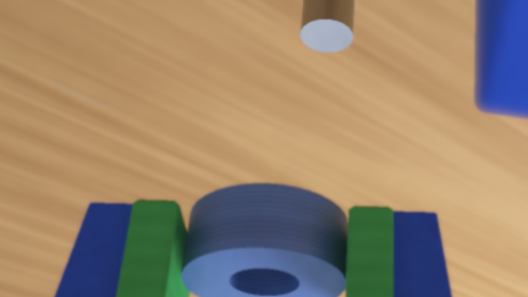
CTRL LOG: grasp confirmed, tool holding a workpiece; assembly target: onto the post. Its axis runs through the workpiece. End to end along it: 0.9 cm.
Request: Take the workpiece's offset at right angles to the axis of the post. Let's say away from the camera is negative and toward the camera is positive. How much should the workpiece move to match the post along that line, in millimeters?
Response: +2 mm

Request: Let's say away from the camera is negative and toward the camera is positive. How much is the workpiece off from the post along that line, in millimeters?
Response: -2 mm

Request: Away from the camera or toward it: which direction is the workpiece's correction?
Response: Toward the camera.

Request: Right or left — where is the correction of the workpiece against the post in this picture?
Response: Right
